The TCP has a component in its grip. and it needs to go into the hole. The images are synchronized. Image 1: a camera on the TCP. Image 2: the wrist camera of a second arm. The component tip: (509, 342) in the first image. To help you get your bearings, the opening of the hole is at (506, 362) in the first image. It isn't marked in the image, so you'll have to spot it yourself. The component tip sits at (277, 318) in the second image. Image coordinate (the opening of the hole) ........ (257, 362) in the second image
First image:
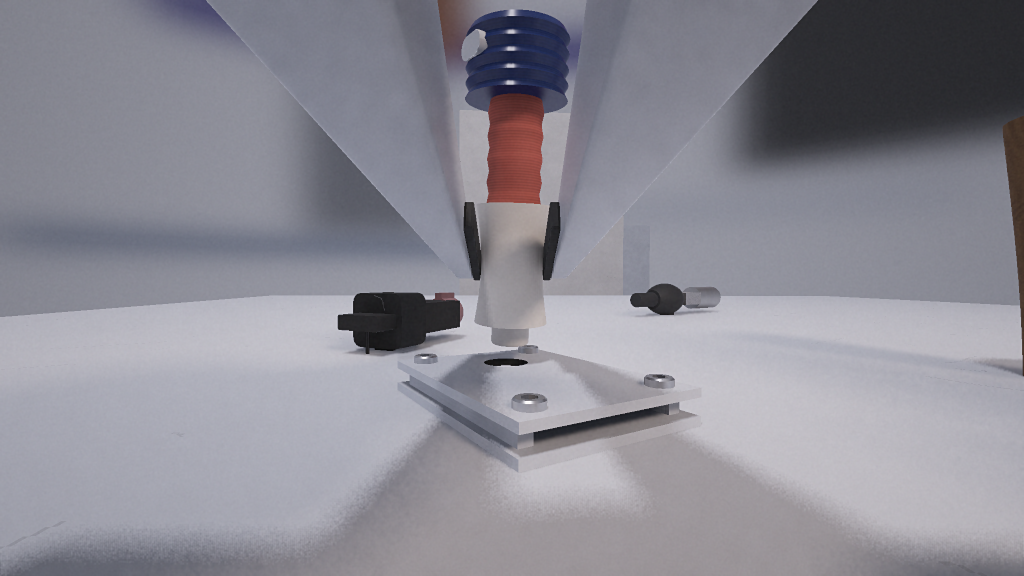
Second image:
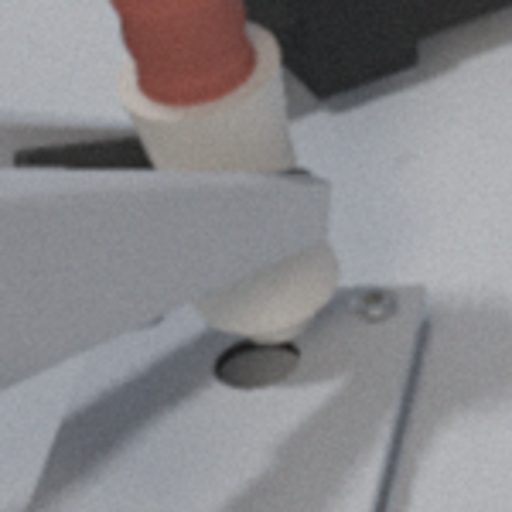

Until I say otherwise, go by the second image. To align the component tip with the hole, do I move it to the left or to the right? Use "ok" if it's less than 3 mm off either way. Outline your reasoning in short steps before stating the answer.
Tip at (277, 318), hole at (257, 362)
Gap along the axis ≈ 4.3 mm
Pushed straight in, it lands at (284, 347)
Its miss has a component of 30.5 px to the right
Scale that way ≈ 8.03 px/mm
Offset = 30.5 / 8.03 = 3.8 mm
Final answer: left
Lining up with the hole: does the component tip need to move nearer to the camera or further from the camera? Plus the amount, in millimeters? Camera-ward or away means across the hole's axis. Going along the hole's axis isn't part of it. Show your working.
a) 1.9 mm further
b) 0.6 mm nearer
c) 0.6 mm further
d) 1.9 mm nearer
The second image: tip at (277, 318), hole at (257, 362)
The first image: tip at (509, 342), hole at (506, 362)
Let g be the gap along the axis, d the offset away from the second image's camera, and s the offset to the right in the second image
s ≈ 3.8 mm
In the second image it looks 4.6 mm out along the axis: 0.83 g + 0.56 d = 4.6
In the first image it looks 1.0 mm across the axis (right is positive): -0.77 d + 0.64 s = 1.0
Solving: g = 4.3 mm, d = 1.9 mm
Final answer: d
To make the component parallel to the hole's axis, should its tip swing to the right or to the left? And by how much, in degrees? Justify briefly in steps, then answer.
Tip at (277, 318)
30 mm back along its center line: (209, 108)
If it were straight, that would be at (221, 94)
The difference has a component of 14.4 px to the left
At about 8.85 px/mm, that's 14.4 / 8.85 = 1.6 mm
Its upper end leans asin(1.6 / 30) = 3° that way, so its tip points to the right
Final answer: 3° left
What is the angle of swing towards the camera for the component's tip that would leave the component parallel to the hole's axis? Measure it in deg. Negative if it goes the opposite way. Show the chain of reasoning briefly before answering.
If it were straight, the component would be seen about 57° from end-on
It's seen about 53° from end-on
Its upper end leans 57 - 53 = 4° nearer to the camera, so its tip points further from the camera
Final answer: 4
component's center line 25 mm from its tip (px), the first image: (512, 245)
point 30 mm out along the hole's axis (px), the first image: (506, 242)
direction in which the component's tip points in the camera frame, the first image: [-0.03, 0.99, 0.11]
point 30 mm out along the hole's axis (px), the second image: (199, 144)
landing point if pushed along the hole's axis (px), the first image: (509, 359)
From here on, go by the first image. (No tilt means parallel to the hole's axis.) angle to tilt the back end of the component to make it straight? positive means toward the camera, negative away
-5°
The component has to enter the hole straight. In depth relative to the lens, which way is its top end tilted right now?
Toward the lens
